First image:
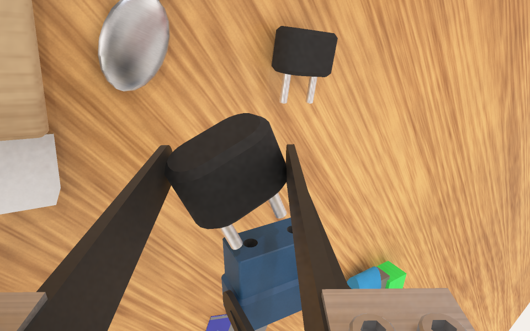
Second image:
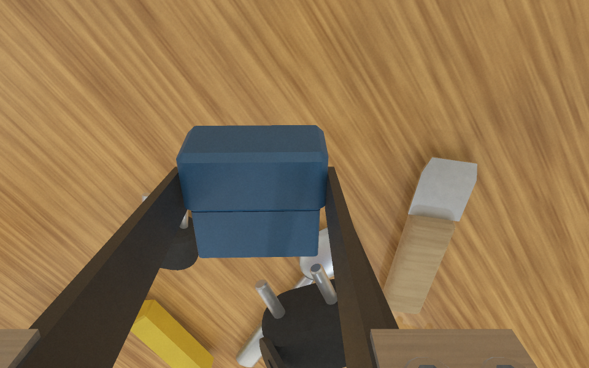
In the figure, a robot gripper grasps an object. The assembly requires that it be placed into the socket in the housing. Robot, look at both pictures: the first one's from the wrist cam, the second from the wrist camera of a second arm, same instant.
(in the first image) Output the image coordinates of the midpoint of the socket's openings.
(272, 236)

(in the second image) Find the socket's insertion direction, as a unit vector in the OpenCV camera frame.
[0.00, -0.84, -0.54]

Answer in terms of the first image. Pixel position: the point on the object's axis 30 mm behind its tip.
(225, 164)

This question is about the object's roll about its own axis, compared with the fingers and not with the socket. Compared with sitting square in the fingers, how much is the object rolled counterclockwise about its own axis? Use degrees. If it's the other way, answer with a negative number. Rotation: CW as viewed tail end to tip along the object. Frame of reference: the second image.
+29.5

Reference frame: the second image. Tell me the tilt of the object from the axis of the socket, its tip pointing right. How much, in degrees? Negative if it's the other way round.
-21.9

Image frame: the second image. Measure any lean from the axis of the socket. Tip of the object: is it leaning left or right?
Left.

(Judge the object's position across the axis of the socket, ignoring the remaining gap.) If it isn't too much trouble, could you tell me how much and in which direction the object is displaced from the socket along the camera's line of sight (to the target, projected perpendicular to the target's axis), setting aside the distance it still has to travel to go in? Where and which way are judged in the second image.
6.8 mm toward the camera

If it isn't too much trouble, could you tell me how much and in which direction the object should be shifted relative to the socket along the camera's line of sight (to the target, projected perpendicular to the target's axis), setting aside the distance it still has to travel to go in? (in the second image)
6.8 mm away from the camera

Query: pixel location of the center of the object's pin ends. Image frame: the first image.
(259, 230)

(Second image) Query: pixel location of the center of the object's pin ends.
(287, 275)

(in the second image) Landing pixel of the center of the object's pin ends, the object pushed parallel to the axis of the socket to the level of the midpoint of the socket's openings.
(287, 253)

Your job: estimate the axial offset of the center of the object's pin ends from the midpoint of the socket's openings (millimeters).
9.6 mm

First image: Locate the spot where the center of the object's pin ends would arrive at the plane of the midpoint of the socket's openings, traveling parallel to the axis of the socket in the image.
(260, 252)

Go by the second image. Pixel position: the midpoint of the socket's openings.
(259, 239)

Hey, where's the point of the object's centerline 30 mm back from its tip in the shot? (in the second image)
(319, 330)

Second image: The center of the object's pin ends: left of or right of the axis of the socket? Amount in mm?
right, 8.4 mm

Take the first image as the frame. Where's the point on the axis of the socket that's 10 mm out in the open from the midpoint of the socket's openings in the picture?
(272, 214)

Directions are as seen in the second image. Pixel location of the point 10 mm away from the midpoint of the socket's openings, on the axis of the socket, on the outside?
(261, 262)

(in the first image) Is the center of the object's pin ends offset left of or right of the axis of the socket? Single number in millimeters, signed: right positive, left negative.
-4.7

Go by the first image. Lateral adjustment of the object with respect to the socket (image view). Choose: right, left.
Right
